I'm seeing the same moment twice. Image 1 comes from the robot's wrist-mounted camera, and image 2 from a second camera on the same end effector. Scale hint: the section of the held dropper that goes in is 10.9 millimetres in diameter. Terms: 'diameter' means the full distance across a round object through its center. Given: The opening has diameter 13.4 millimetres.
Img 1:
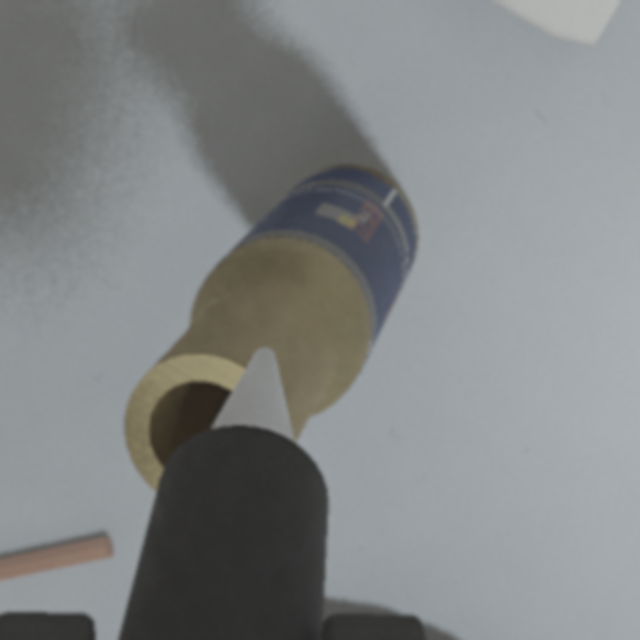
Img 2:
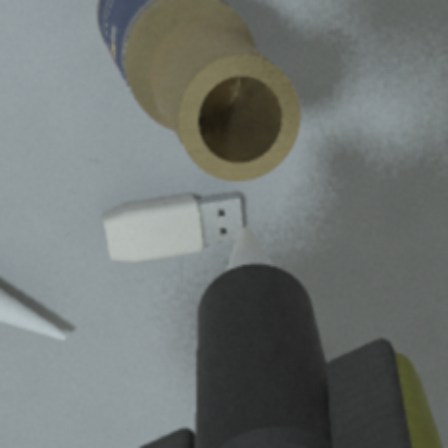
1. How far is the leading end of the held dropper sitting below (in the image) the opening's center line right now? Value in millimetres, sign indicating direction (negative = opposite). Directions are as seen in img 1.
-12.6
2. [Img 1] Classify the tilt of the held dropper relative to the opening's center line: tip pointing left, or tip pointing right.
Left
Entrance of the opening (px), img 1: [203, 436]
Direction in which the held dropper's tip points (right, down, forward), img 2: [-0.08, -0.50, 0.86]
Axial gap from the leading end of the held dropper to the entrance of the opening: 8.2 mm
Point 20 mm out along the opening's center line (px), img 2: [272, 157]
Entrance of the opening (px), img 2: [240, 120]
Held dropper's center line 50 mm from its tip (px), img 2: [264, 395]
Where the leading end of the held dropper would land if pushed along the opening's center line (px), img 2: [234, 216]
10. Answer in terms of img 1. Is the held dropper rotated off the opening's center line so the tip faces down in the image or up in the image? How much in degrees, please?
Up, 6°
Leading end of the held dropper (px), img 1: [264, 357]
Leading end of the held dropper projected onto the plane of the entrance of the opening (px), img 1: [280, 334]
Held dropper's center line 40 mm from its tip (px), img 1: [233, 561]
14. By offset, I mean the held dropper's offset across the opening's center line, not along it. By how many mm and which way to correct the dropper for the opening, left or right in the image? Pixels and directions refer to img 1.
8.8 mm left
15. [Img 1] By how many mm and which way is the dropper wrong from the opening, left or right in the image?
8.8 mm right
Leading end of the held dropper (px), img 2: [246, 233]
